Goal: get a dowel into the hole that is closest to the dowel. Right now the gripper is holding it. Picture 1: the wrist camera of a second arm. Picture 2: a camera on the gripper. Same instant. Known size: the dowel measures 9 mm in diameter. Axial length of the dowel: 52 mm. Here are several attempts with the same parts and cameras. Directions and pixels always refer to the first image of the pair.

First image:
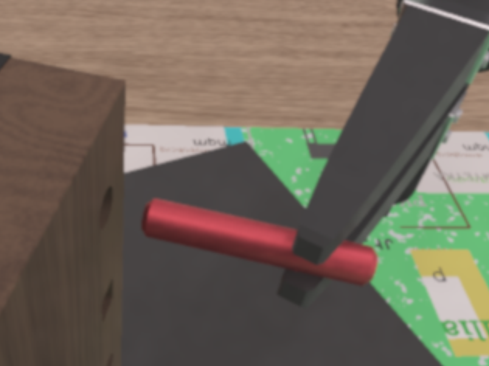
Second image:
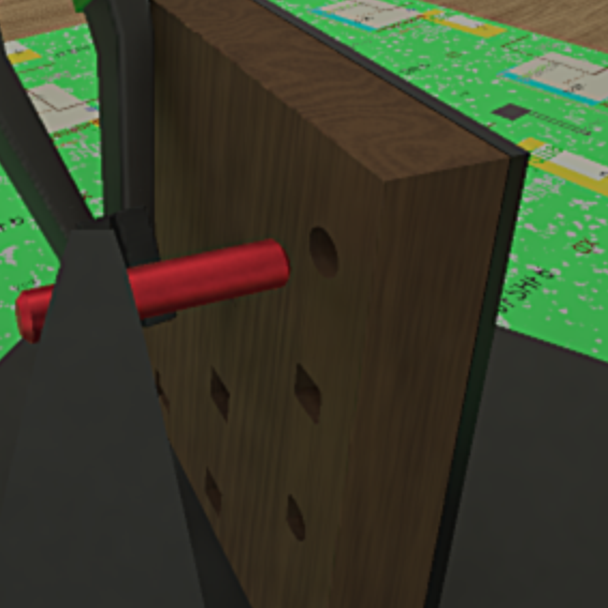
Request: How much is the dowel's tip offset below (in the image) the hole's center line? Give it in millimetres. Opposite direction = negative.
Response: 0
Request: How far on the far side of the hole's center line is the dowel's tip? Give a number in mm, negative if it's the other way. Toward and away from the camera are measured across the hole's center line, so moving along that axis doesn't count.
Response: 0
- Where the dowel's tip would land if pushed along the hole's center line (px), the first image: (106, 207)

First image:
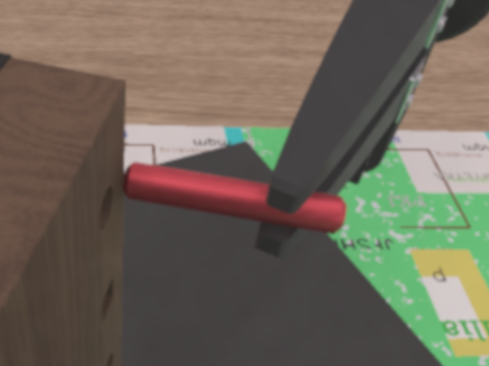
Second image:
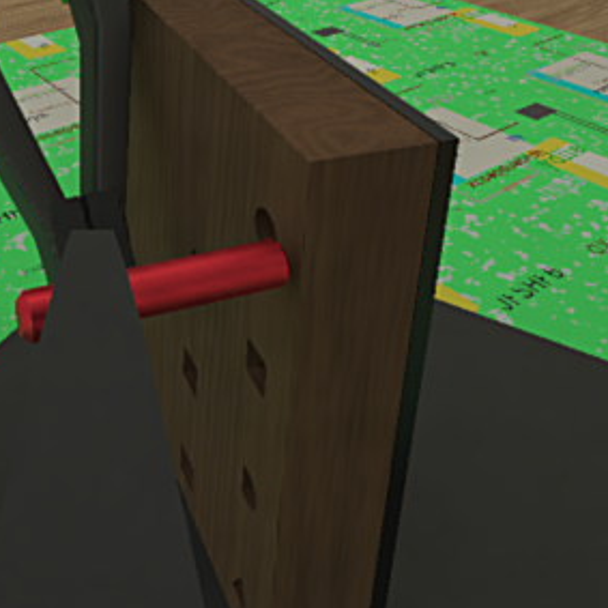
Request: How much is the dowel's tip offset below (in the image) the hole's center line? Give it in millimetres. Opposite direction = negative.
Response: -7
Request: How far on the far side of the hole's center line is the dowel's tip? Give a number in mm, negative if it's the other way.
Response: 7
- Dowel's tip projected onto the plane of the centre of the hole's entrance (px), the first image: (119, 178)

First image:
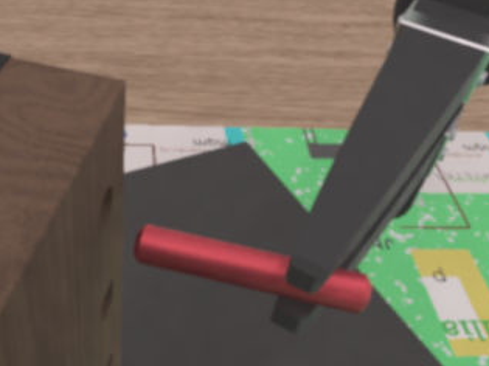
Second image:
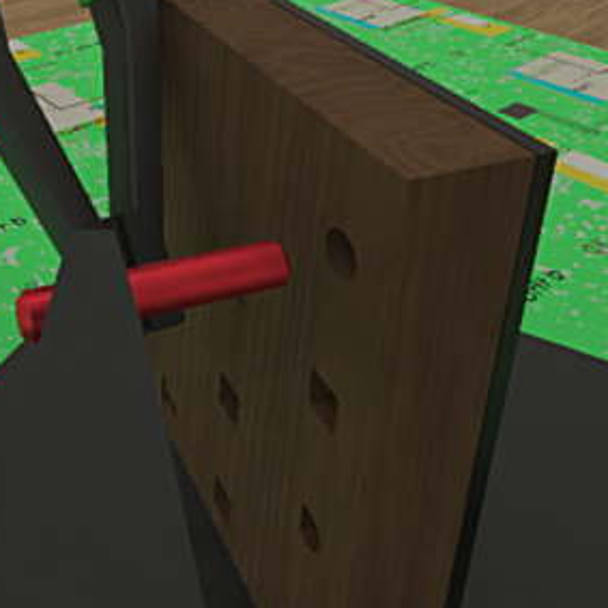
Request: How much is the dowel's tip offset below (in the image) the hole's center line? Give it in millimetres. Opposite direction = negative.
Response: 6
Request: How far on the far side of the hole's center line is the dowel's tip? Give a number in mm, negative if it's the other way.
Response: -1
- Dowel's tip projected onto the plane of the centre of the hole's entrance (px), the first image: (99, 233)

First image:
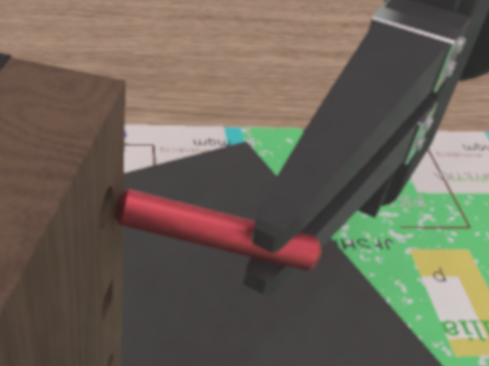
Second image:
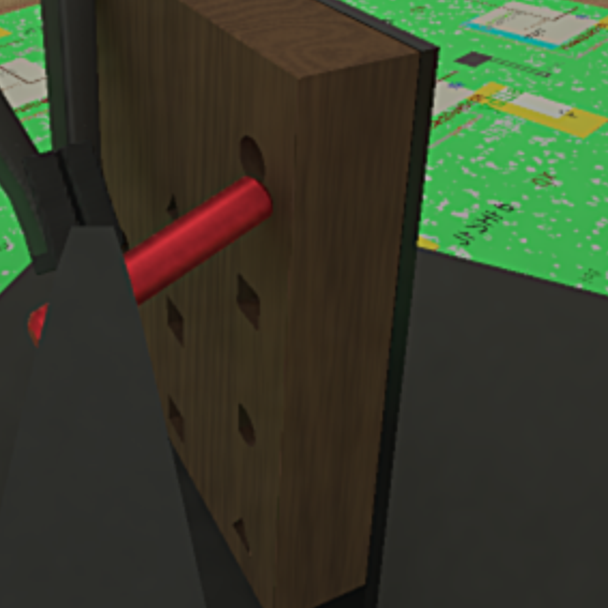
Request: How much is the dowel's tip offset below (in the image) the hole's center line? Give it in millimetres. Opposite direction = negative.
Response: -1
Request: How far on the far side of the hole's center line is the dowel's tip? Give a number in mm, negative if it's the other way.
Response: 7
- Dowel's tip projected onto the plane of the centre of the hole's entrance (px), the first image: (113, 204)
